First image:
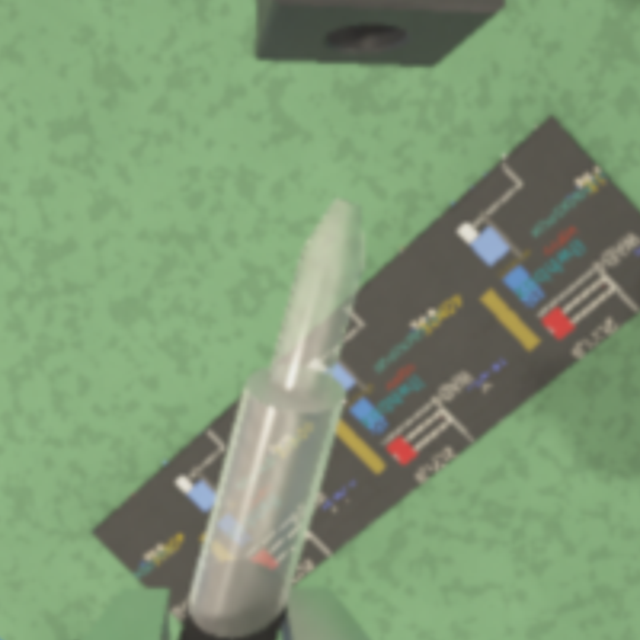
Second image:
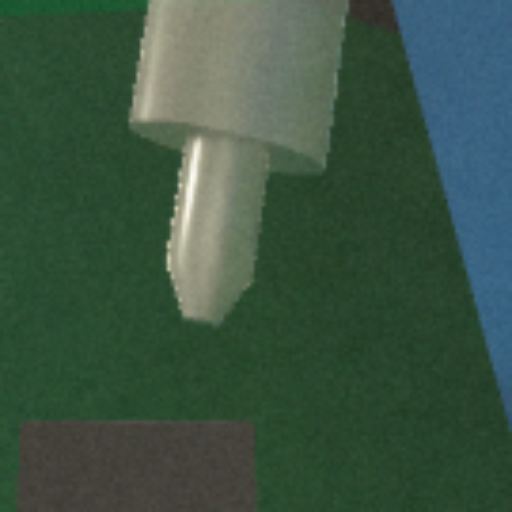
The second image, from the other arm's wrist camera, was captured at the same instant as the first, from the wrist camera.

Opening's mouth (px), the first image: x=365, y=39
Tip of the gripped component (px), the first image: x=348, y=201
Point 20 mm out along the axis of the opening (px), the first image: x=355, y=282
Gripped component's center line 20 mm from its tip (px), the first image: x=291, y=408
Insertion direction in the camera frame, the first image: [0.03, -0.99, -0.10]
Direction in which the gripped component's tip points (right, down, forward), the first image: [0.24, -0.94, -0.24]
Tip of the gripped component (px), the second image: x=201, y=321
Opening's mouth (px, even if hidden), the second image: x=136, y=448
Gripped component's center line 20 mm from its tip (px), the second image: x=231, y=126
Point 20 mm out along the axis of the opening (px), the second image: x=137, y=253
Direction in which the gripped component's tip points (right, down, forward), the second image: [-0.16, 0.97, -0.18]
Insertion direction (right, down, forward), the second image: [-0.01, 0.92, -0.39]
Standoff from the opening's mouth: 12.8 mm
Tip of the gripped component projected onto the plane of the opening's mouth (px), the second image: x=203, y=449
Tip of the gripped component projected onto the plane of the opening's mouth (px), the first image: x=354, y=56
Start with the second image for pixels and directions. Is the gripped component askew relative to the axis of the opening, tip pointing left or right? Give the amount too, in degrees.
9° left
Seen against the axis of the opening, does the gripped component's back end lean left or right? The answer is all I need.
Right
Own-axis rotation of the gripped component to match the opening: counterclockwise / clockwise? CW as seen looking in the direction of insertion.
Clockwise
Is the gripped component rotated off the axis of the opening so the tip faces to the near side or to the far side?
Far side
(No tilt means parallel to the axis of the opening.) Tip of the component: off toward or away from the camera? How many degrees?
Away, 12°
